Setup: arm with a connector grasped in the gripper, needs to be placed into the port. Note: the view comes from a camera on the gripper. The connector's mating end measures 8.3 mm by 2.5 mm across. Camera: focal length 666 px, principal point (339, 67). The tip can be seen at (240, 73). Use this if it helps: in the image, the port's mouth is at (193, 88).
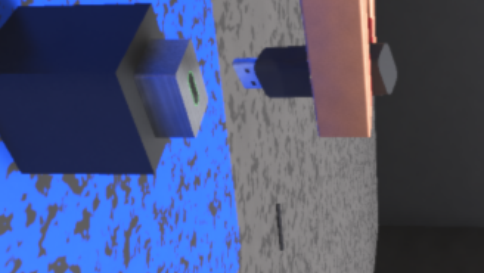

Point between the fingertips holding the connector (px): (348, 88)
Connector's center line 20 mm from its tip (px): (318, 71)
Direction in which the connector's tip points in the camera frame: [-0.90, 0.03, 0.43]
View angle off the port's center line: 71.1°
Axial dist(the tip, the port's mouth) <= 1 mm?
No
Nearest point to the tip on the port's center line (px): (236, 88)
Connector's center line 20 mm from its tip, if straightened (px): (327, 72)
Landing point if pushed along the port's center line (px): (198, 74)
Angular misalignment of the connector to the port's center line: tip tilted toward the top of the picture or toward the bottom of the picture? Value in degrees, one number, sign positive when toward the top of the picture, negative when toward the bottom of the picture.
-0.9
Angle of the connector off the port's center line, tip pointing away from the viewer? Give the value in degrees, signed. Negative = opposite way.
+18.8
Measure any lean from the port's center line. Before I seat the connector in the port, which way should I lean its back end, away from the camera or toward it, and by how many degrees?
Away from the camera, by 18.8 degrees.
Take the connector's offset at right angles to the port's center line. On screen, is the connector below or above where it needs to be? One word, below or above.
above
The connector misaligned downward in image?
No
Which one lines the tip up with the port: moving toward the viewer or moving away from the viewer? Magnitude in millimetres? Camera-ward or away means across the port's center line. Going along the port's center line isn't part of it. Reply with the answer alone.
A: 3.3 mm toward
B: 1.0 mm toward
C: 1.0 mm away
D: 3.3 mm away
A
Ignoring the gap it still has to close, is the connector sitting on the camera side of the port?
No
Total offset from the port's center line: 4.6 mm
